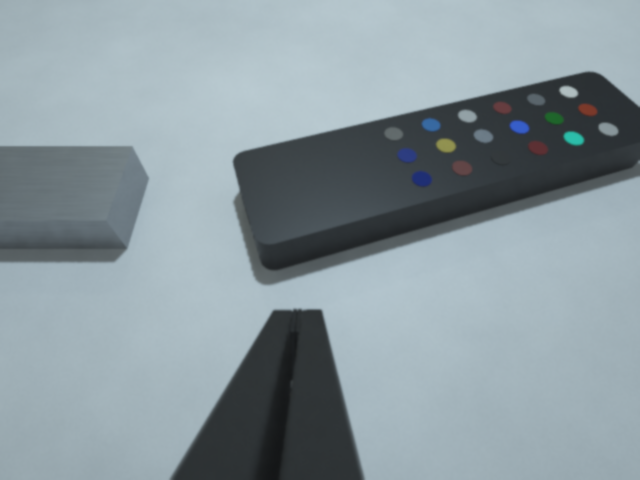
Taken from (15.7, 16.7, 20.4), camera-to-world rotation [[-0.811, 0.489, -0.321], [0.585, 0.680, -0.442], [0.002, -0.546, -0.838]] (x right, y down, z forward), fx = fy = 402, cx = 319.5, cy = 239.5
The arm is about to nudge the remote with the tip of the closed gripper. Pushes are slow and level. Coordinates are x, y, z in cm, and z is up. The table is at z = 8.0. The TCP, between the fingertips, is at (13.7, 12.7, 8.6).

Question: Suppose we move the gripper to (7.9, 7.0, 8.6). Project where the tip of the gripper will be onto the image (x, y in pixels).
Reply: (335, 145)

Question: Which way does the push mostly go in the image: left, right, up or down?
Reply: up

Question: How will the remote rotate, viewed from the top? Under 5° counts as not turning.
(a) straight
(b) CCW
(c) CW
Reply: c
